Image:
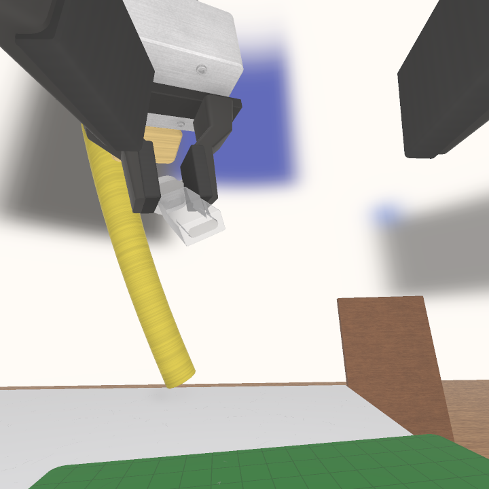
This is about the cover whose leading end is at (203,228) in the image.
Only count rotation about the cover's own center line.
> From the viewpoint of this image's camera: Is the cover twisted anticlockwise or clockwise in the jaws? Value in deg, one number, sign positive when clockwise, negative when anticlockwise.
-19
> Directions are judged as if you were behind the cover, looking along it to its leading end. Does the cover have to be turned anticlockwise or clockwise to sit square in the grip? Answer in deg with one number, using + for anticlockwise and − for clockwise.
19
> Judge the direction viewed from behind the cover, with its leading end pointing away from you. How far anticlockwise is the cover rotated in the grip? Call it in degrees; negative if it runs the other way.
-19
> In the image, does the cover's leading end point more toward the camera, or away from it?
toward
